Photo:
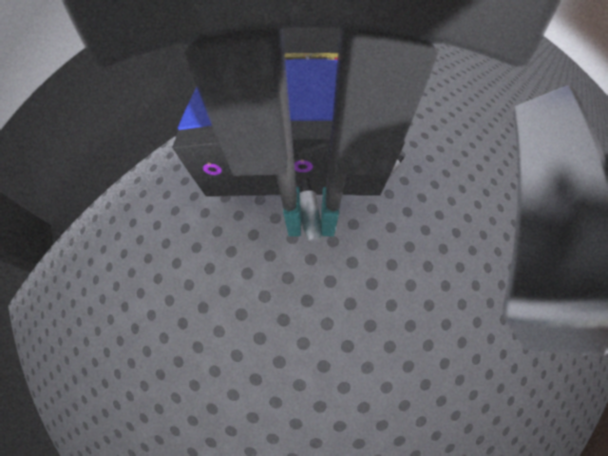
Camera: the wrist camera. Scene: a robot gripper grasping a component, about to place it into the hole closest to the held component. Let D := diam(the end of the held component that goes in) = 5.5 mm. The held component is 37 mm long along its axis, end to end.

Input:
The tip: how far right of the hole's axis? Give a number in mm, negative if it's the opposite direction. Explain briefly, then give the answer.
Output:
Tip at (304, 178), hole at (302, 166)
Gap along the axis ≈ 8.2 mm
Pushed straight in, it lands at (304, 166)
Its miss has a component of 1.7 px right
Scale that way ≈ 1.74 px/mm
Offset = 1.7 / 1.74 = 1.0 mm
Answer: 1.0

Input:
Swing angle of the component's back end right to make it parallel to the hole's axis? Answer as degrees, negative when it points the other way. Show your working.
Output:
Tip at (304, 178)
30 mm back along its center line: (312, 228)
If it were straight, that would be at (303, 228)
The difference has a component of 9.1 px right
At about 1.97 px/mm, that's 9.1 / 1.97 = 4.6 mm
Its back end leans asin(4.6 / 30) = 9° that way, so its tip points left
Answer: -9

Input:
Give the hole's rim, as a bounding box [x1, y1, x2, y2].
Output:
[297, 163, 307, 169]

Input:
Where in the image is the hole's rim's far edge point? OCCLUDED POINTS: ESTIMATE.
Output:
(302, 169)

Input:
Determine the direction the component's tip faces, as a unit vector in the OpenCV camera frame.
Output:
[-0.15, -0.91, 0.37]

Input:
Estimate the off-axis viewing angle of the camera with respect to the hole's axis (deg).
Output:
54

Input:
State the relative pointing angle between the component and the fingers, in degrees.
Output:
92

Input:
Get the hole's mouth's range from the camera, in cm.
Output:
14.7 cm

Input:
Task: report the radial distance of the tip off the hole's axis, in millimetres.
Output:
1.0
